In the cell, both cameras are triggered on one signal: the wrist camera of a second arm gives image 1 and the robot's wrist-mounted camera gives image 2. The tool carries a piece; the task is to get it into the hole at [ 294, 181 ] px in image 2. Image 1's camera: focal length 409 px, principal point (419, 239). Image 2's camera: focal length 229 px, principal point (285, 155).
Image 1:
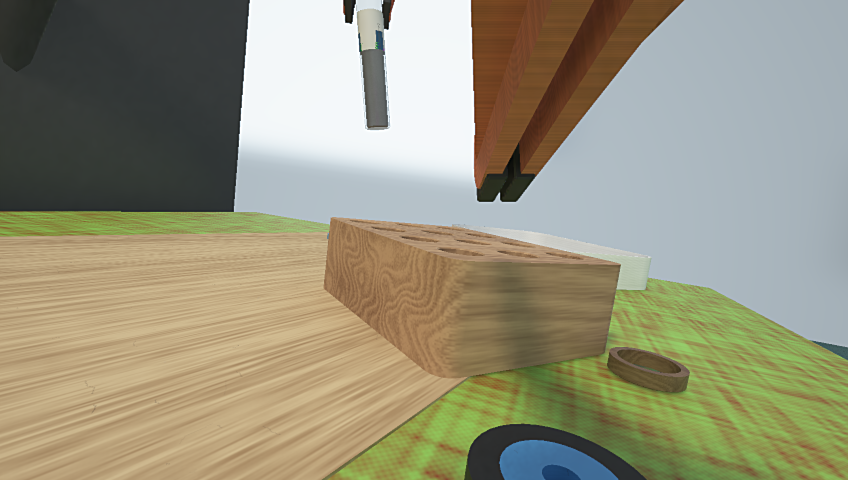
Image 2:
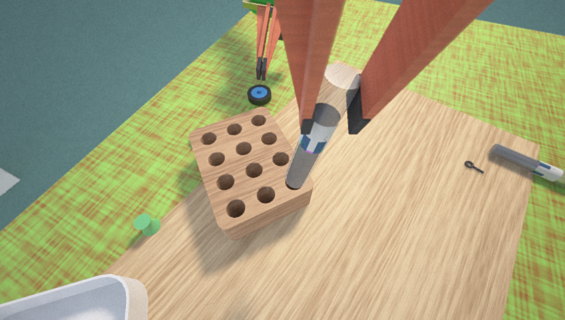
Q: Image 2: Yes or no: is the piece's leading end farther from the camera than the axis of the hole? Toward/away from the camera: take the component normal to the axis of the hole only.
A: No
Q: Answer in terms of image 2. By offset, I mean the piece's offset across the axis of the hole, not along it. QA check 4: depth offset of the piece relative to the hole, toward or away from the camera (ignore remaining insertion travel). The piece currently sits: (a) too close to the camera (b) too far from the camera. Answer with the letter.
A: a
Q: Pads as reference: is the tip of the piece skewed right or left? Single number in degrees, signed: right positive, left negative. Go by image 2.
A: -10
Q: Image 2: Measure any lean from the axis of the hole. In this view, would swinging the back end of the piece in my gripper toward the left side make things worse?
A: No
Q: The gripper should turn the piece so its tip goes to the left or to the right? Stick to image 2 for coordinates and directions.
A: So the tip goes to the right.
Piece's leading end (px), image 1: (377, 128)
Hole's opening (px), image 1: (364, 221)
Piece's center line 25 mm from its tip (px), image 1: (375, 95)
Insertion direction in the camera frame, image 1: [-0.13, 0.99, 0.11]
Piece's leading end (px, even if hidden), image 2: (295, 178)
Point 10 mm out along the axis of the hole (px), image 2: (294, 178)
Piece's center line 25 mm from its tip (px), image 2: (301, 164)
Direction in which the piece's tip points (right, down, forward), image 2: [-0.18, 0.55, 0.82]
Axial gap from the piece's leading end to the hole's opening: 70.6 mm
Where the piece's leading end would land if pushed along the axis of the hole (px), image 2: (293, 207)
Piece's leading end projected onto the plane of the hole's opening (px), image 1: (367, 218)
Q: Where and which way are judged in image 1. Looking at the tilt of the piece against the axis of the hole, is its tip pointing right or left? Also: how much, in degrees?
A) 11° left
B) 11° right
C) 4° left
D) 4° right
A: B
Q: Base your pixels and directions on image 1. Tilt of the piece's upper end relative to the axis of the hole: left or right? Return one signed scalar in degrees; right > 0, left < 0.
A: -11
